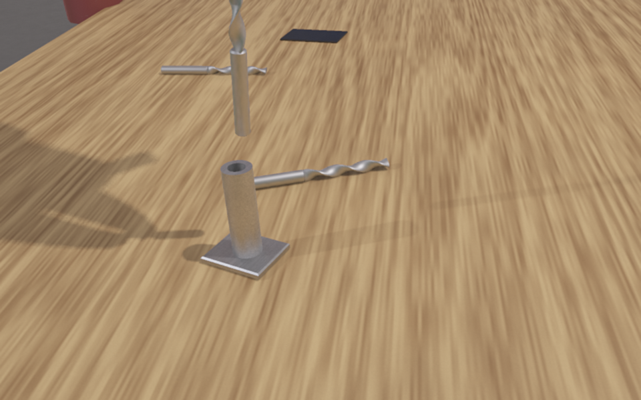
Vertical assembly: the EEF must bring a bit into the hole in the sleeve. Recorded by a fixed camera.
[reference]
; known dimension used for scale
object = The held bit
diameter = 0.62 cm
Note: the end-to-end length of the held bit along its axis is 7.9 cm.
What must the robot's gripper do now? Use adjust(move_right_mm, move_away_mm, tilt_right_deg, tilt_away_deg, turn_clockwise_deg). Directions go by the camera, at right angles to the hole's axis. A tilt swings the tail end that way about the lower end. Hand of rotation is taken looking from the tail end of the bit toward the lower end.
adjust(-4.2, -12.5, -3, 7, 0)
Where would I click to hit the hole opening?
[236, 167]
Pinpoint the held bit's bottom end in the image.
[242, 133]
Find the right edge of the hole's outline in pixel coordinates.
[245, 166]
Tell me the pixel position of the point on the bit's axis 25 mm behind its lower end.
[239, 75]
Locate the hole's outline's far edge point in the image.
[235, 163]
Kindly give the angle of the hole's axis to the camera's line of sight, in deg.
63
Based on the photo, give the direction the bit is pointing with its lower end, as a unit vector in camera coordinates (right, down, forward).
[-0.03, 0.79, 0.61]
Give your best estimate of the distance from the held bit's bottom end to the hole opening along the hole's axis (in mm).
8.1
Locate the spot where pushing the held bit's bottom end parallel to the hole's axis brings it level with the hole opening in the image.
[245, 151]
